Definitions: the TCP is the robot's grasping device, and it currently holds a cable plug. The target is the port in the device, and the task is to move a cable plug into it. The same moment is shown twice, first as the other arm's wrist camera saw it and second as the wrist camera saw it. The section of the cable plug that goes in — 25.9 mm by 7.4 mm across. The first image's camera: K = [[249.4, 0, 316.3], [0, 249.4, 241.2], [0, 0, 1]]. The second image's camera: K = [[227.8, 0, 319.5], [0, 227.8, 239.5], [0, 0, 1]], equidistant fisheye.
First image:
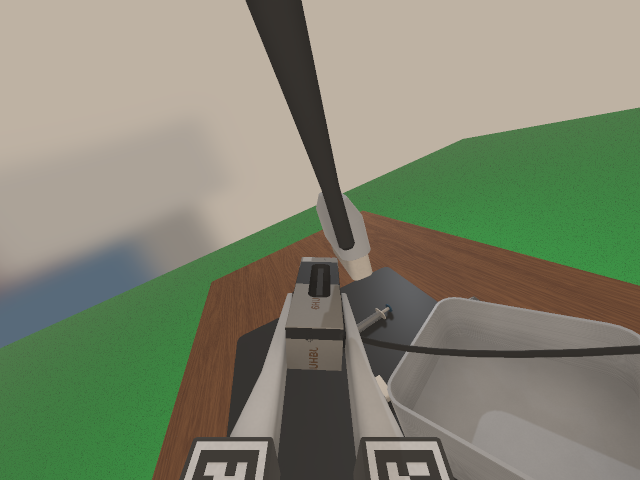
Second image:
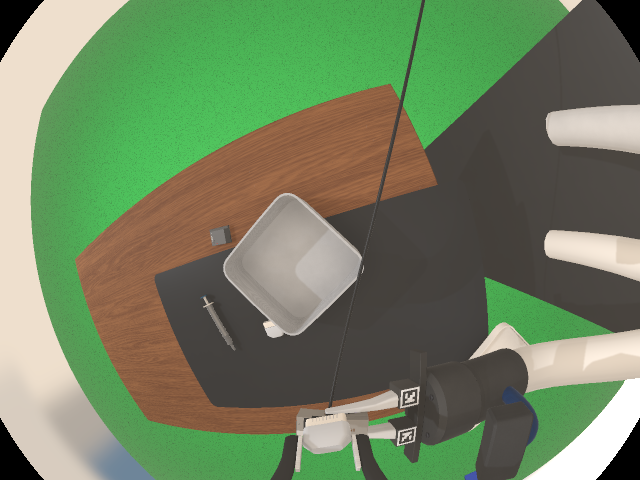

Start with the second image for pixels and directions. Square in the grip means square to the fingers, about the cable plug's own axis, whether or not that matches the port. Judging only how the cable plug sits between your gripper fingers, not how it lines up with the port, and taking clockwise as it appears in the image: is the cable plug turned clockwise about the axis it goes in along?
No
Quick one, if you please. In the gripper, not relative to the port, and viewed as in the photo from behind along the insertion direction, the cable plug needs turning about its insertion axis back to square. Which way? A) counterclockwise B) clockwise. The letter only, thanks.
B
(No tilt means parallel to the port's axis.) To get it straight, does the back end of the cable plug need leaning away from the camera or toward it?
Toward the camera
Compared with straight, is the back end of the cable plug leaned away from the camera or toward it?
Away from the camera
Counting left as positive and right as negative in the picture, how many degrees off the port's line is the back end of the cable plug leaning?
-9°
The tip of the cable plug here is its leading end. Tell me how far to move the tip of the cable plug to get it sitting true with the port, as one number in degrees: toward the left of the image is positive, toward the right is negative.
-9°
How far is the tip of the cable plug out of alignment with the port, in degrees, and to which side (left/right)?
9 degrees, left
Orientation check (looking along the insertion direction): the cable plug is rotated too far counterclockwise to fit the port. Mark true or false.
True
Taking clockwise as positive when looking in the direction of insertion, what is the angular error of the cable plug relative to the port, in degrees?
-15°
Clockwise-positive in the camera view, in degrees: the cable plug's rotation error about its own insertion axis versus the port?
-15°
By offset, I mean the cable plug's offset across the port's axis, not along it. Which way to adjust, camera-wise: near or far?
Far.
